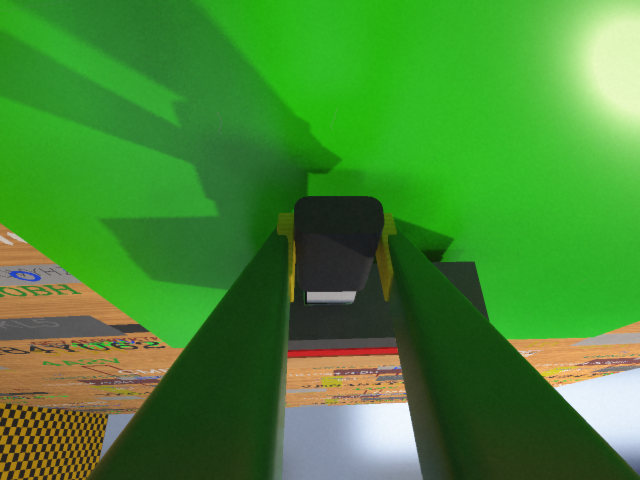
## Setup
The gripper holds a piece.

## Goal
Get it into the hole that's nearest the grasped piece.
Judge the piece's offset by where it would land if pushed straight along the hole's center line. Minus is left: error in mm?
1.0 mm

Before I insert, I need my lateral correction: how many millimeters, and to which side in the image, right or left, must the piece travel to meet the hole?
1.0 mm, left

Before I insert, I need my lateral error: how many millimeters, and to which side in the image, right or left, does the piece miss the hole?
1.0 mm, right

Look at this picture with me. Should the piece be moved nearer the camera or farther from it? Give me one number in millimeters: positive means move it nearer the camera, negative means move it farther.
-1.7 mm

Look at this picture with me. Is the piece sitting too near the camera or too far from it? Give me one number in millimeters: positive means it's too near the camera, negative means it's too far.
+1.7 mm

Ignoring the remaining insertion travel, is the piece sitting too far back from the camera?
No.

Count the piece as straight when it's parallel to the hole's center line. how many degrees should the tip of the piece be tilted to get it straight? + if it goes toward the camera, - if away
-2°

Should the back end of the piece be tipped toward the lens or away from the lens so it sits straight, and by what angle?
Toward the lens, 2°

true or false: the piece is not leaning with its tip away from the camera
true
